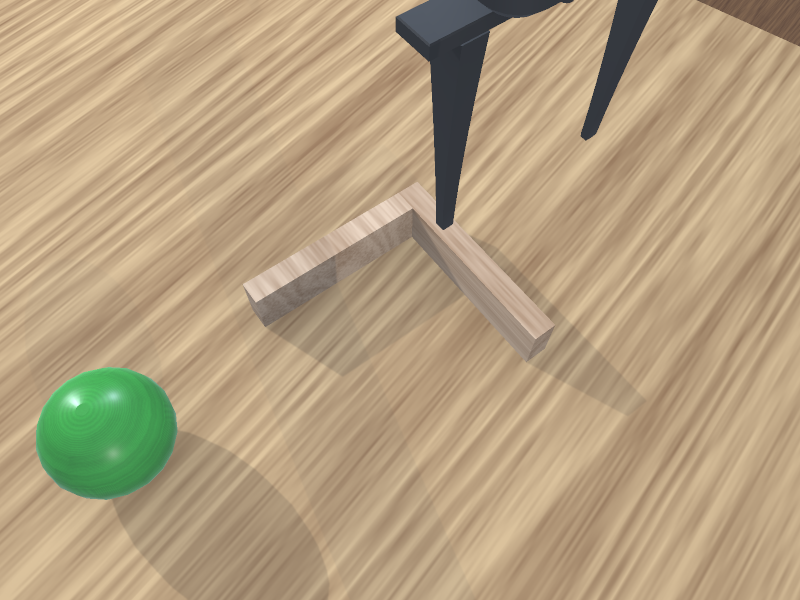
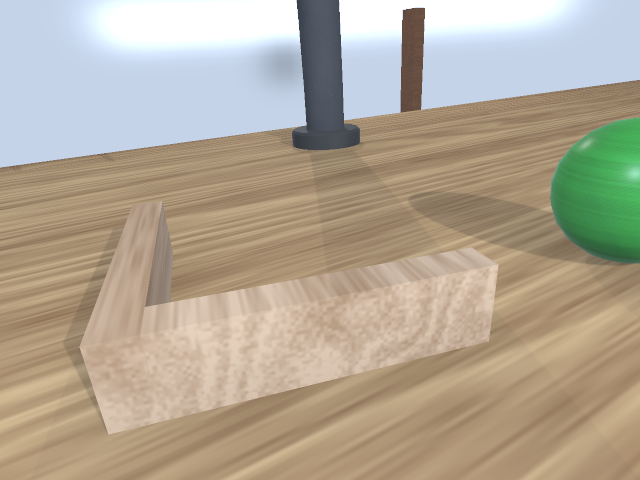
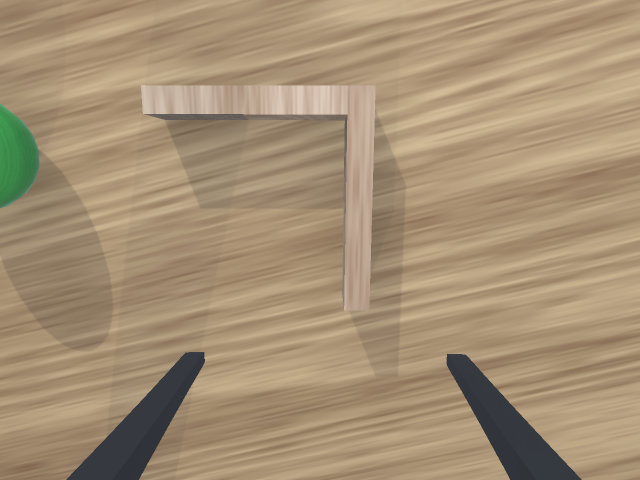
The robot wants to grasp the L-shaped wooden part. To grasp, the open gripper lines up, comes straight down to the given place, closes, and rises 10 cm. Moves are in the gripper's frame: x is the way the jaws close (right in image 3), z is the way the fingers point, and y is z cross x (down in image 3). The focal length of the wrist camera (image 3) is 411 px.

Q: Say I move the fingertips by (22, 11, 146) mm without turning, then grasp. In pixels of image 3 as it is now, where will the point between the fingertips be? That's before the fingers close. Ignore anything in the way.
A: (357, 273)

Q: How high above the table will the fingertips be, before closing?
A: 16 mm

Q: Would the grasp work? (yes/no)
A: yes
